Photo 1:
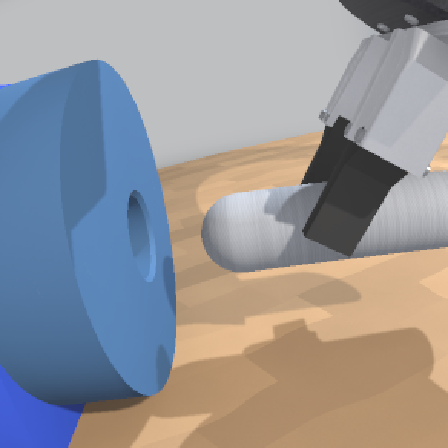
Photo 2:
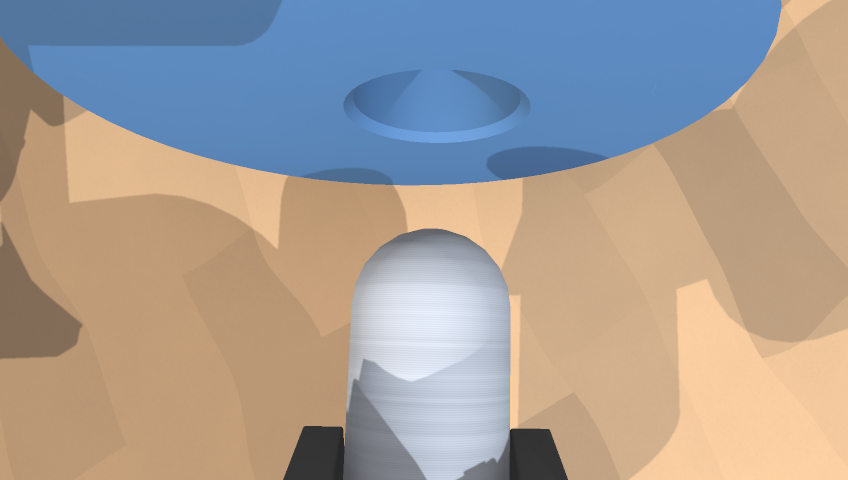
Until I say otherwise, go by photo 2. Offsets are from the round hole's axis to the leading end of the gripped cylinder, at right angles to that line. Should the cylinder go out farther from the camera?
No
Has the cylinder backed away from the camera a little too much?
Yes
